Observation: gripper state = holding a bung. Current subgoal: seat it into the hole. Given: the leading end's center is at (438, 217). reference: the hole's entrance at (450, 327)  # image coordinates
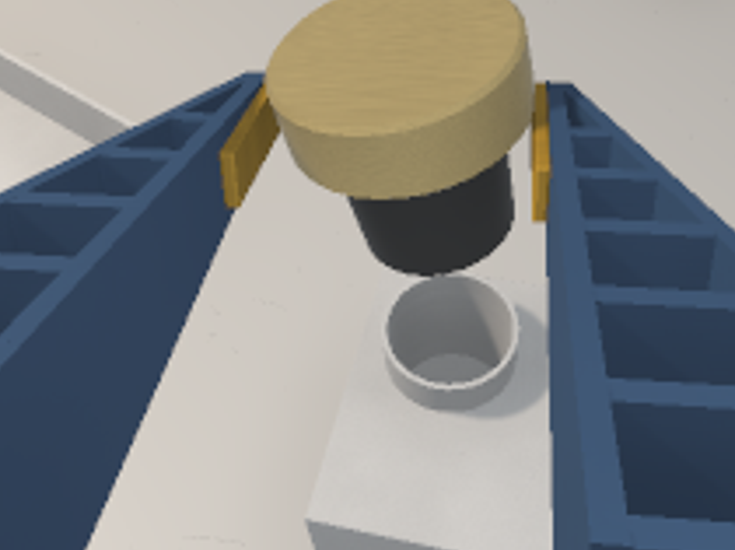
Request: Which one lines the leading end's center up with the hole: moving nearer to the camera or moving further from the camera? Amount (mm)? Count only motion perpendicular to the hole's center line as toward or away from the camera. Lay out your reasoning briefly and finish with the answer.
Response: Leading end at (438, 217), hole at (450, 327)
Gap along the axis ≈ 62.6 mm
Pushed straight in, it lands at (445, 374)
Its miss has a component of 47.5 px nearer to the camera
Scale that way ≈ 3.44 px/mm
Offset = 47.5 / 3.44 = 13.8 mm
=> further, 13.8 mm
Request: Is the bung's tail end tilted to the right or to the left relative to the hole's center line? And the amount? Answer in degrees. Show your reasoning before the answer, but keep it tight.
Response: Leading end at (438, 217)
30 mm back along its center line: (407, 101)
If it were straight, that would be at (434, 110)
The difference has a component of 26.6 px to the left
At about 5.58 px/mm, that's 26.6 / 5.58 = 4.8 mm
Its tail end leans asin(4.8 / 30) = 9° that way, so its leading end points to the right
=> left, 9°
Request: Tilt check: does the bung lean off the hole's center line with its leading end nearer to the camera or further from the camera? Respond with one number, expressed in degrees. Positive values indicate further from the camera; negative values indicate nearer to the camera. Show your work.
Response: If it were straight, the bung would be seen about 39° from end-on
It's seen about 46° from end-on
Its tail end leans 46 - 39 = 7° further from the camera, so its leading end points nearer to the camera
=> -7
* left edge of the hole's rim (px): (387, 329)
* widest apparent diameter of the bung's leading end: 152 px
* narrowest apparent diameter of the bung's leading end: 107 px
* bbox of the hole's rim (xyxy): [387, 274, 513, 384]
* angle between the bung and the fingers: 76°
